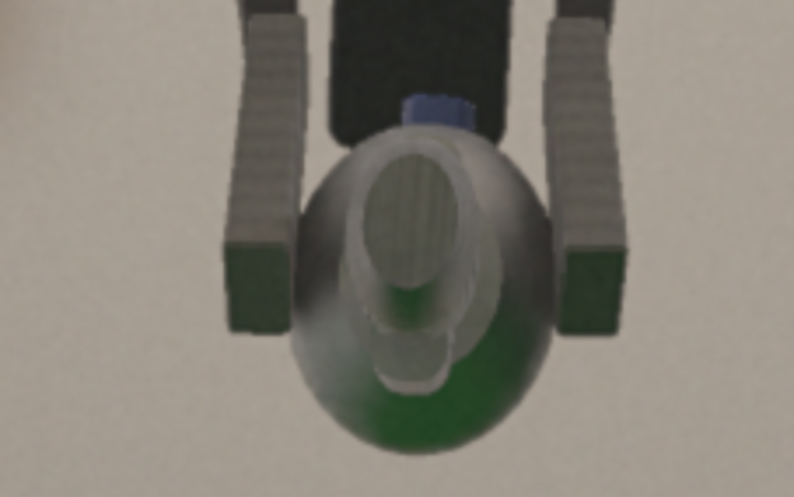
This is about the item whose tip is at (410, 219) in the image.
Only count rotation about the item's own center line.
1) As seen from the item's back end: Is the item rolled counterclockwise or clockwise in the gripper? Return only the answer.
Counterclockwise

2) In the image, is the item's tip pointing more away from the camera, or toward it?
Toward
